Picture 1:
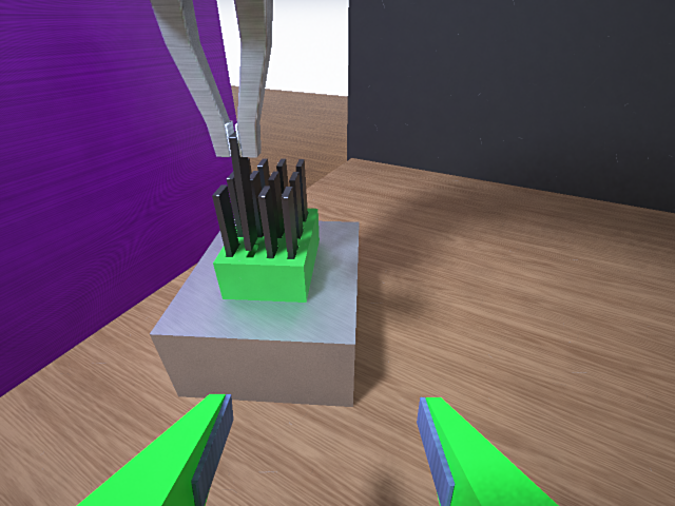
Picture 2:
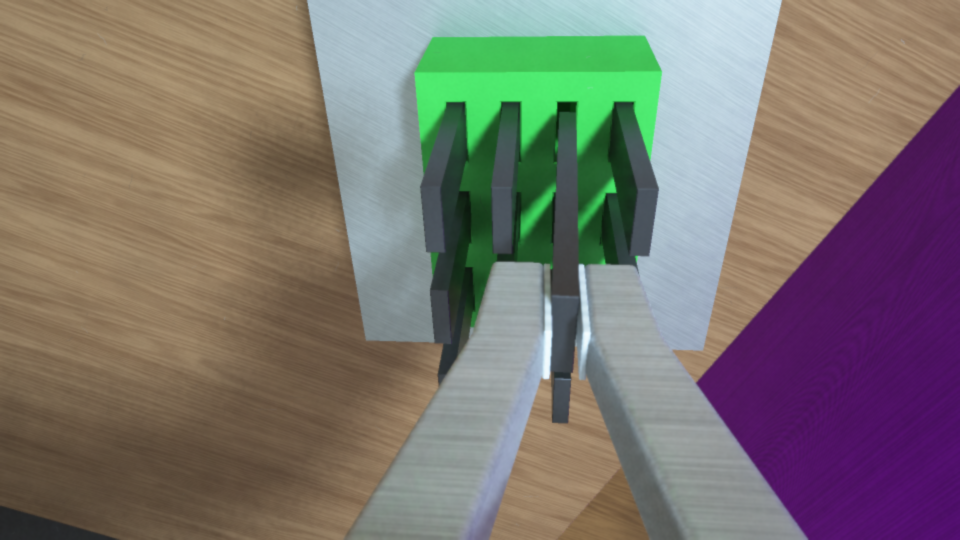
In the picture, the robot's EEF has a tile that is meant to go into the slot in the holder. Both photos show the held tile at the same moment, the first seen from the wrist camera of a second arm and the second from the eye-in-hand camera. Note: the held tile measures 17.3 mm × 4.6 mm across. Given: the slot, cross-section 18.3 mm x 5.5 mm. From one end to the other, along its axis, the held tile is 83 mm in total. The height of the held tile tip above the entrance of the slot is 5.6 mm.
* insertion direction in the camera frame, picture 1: [0.01, 0.82, 0.57]
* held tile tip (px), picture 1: x=251, y=244
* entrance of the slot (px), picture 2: x=565, y=133
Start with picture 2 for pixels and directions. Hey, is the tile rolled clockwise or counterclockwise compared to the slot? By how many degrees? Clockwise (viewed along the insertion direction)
clockwise, 0.4°
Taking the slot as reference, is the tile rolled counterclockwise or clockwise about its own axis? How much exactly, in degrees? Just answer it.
clockwise, 0.4°
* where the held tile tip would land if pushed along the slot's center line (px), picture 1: x=252, y=250
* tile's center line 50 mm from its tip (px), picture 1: x=243, y=183
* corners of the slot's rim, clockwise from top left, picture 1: x=252, y=244, x=259, y=244, x=253, y=257, x=245, y=257
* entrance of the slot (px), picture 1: x=252, y=250
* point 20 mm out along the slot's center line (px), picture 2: x=567, y=164
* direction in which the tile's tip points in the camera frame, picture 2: [0.12, -0.57, 0.81]
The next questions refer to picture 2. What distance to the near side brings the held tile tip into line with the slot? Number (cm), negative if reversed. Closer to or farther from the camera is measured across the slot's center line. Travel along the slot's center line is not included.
0.01
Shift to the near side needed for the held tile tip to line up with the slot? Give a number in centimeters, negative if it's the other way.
0.01
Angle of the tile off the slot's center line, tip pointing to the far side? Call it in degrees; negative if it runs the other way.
0.4
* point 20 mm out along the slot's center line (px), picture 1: x=248, y=228
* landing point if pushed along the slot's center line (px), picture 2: x=565, y=133
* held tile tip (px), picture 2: x=566, y=141
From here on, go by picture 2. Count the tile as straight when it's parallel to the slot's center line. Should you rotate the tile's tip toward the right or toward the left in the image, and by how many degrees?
Toward the left, 2.1°
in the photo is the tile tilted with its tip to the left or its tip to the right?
right
